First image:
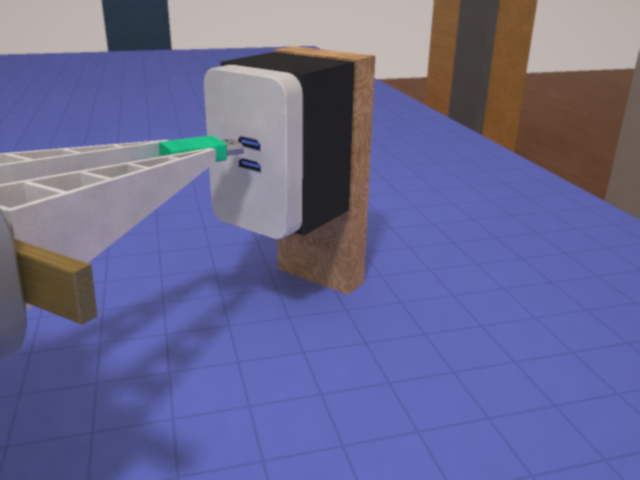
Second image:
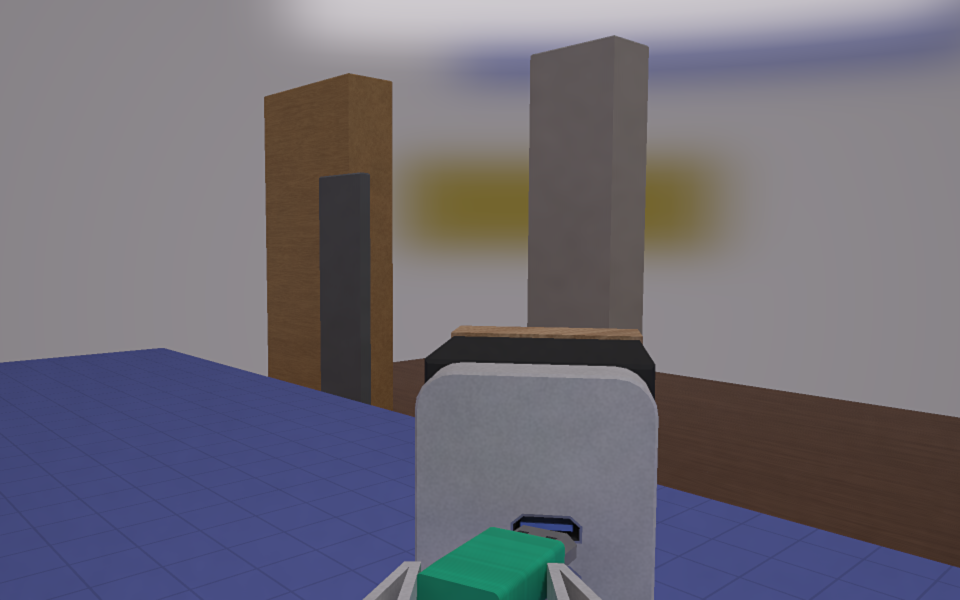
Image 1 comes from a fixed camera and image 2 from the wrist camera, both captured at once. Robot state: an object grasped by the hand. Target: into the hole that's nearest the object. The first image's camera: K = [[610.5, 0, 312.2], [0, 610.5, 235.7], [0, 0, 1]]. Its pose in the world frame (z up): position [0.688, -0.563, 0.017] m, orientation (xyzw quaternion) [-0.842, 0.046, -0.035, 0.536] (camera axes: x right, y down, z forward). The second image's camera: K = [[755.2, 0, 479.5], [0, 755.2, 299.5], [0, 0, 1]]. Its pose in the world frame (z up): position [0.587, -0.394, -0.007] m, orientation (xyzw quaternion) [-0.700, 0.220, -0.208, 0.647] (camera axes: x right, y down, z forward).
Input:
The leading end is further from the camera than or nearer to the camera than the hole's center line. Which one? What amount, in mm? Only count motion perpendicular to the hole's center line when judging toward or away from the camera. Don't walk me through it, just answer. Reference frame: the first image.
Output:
0 mm

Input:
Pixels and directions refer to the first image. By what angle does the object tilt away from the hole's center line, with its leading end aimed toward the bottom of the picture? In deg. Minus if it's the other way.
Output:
10.2

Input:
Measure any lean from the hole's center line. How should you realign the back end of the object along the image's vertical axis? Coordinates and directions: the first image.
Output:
Tilt it down

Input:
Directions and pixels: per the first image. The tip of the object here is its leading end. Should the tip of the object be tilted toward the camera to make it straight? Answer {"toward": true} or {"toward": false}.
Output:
{"toward": false}

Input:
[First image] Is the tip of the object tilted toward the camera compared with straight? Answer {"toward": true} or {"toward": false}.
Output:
{"toward": true}

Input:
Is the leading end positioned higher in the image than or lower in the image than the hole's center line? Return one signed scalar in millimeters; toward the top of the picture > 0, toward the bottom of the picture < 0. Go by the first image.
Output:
1

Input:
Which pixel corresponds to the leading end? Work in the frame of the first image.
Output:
(237, 145)

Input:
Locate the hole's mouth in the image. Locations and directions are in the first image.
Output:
(248, 143)

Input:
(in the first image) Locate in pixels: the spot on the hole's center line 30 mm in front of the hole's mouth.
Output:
(204, 158)

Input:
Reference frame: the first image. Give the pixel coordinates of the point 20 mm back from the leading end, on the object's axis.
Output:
(198, 150)

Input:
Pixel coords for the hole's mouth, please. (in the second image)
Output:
(546, 528)

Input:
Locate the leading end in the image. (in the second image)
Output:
(545, 539)

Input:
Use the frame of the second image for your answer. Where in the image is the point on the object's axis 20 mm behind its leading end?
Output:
(500, 574)

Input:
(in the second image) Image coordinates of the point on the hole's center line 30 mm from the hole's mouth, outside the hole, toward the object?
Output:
(539, 592)

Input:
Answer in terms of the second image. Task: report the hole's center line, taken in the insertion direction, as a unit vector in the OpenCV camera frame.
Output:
[0.13, -0.08, 0.99]

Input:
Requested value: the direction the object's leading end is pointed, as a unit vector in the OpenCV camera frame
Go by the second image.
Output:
[0.49, -0.03, 0.87]

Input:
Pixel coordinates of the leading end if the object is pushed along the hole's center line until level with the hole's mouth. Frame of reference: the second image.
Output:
(546, 524)

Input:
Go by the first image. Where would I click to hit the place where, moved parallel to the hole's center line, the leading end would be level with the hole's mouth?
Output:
(248, 141)
